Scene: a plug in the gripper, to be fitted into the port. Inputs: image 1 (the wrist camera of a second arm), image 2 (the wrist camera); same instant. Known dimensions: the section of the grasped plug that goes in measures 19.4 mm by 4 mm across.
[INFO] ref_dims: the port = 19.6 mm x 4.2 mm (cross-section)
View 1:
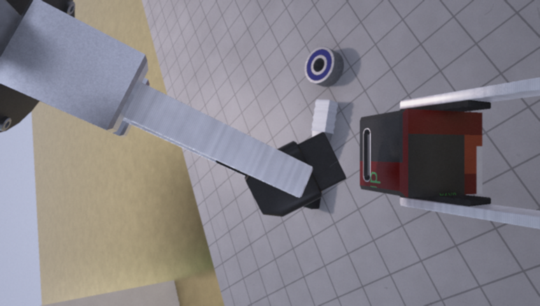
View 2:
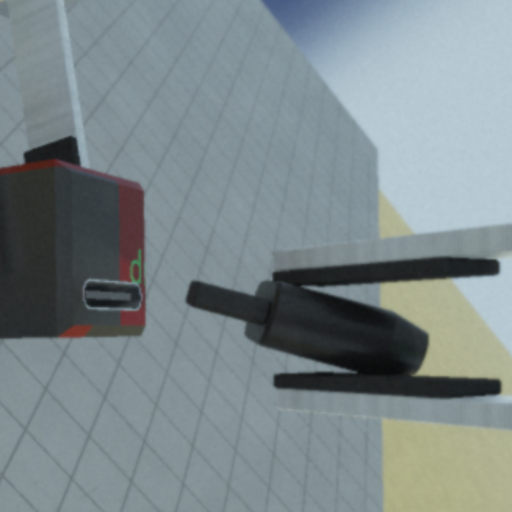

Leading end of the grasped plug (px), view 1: [334, 155]
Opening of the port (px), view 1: [366, 155]
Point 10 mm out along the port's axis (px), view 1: [343, 155]
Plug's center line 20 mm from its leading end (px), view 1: [286, 179]
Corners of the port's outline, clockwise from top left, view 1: [363, 129], [370, 128], [370, 181], [363, 180]
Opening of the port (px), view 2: [113, 295]
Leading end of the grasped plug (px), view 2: [191, 292]
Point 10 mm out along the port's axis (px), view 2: [169, 293]
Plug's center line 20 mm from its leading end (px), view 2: [320, 326]
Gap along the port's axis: 13.7 mm
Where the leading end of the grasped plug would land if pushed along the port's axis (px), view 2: [113, 295]
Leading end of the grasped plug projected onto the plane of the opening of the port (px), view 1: [366, 155]

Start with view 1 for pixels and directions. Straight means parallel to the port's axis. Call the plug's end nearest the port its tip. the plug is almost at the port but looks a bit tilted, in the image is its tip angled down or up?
its tip is angled up.

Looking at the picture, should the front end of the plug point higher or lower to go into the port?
lower

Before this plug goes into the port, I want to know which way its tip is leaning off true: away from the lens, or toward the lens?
Toward the lens

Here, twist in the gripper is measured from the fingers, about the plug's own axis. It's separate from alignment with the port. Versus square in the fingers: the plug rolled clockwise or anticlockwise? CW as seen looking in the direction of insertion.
Anticlockwise
